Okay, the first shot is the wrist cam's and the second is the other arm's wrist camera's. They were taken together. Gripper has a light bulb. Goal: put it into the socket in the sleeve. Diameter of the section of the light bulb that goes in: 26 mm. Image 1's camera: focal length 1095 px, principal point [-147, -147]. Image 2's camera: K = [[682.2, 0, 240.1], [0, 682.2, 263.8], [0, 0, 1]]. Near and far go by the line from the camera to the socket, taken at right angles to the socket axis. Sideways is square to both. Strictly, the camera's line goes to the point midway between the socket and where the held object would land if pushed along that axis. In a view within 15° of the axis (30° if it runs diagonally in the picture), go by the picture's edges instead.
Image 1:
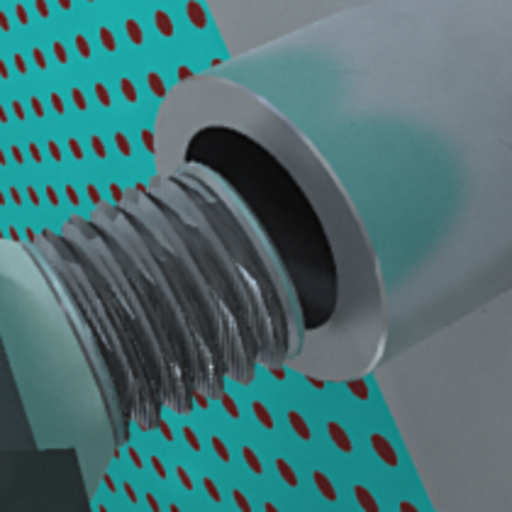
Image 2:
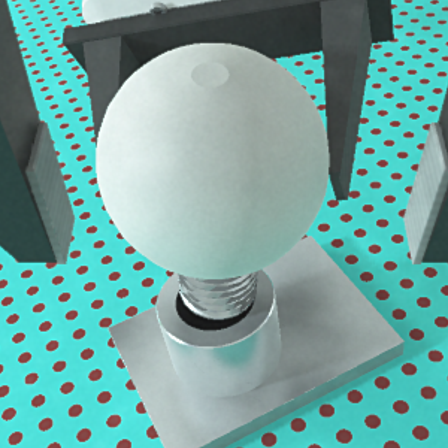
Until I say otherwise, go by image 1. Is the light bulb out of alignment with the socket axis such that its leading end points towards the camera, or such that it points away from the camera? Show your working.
Leading end at [242, 255]
20 mm back along its center line: [101, 323]
If it were straight, that would be at [113, 321]
The difference has a component of 13.9 px away from the camera
At about 3.31 px/mm, that's 13.9 / 3.31 = 4.2 mm
Its rear end leans asin(4.2 / 20) = 12° that way, so its leading end points towards the camera
=> Towards

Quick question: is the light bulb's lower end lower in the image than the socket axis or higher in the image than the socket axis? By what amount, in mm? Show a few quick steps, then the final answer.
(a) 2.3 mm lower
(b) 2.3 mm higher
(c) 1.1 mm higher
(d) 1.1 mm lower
Leading end at [242, 255], socket at [254, 225]
Gap along the axis ≈ 3.8 mm
Pushed straight in, it lands at [265, 243]
Its miss has a component of 20.3 px down in the image
Scale that way ≈ 8.72 px/mm
Offset = 20.3 / 8.72 = 2.3 mm
=> a
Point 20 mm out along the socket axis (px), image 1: [128, 289]
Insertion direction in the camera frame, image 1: [0.90, -0.27, 0.35]
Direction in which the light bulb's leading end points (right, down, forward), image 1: [0.92, -0.36, 0.16]
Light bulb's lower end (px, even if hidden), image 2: [218, 287]
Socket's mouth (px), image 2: [215, 298]
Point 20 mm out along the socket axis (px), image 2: [205, 257]
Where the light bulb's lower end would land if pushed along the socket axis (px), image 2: [220, 294]
